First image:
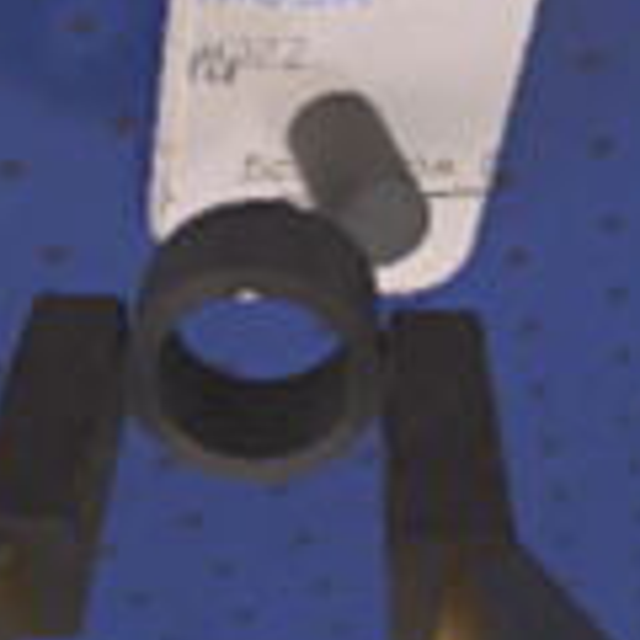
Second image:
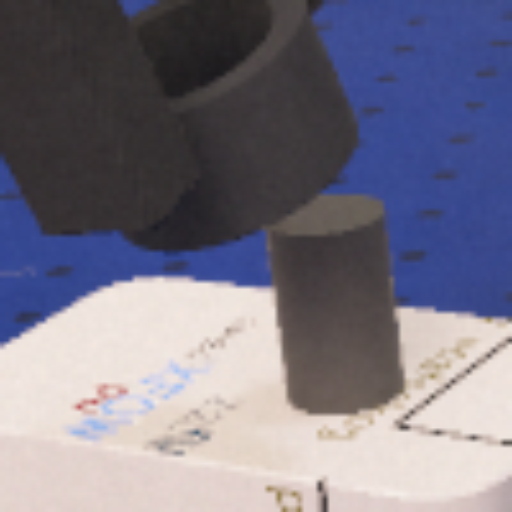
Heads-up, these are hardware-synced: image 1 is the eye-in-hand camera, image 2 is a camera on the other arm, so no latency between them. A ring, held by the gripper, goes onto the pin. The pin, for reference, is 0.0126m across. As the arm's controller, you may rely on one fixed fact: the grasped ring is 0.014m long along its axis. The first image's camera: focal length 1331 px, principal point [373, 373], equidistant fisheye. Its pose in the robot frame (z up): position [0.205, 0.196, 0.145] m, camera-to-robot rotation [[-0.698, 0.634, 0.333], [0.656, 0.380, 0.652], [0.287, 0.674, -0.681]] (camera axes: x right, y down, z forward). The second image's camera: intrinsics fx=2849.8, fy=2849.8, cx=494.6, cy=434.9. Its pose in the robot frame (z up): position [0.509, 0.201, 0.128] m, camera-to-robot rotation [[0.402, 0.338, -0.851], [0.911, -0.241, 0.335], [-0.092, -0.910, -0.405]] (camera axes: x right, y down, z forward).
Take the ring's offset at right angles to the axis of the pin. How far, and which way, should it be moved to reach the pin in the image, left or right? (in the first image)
15 mm right
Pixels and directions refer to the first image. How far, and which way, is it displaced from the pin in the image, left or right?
15 mm left
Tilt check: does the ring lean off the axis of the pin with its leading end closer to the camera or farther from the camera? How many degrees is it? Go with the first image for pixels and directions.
farther, 14°
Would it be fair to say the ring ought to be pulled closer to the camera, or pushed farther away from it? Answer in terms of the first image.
pushed
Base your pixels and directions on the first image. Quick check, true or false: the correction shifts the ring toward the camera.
False
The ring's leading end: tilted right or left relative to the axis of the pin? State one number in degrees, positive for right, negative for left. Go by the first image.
12
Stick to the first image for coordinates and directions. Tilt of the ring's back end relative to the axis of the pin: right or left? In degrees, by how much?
left, 12°
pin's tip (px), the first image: [380, 227]
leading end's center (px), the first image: [260, 303]
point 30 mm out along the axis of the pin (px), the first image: [469, 410]
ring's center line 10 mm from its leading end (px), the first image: [255, 356]
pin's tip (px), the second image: [324, 214]
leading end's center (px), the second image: [238, 175]
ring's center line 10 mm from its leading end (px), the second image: [197, 89]
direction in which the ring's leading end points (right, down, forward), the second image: [0.34, 0.76, 0.55]
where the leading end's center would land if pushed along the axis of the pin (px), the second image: [251, 271]
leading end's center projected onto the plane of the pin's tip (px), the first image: [240, 246]
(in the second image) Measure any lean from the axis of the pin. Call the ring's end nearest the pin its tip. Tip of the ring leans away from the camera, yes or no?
Yes
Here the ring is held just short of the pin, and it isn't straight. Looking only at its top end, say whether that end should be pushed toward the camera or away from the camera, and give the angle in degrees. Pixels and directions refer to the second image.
Away from the camera, 10°
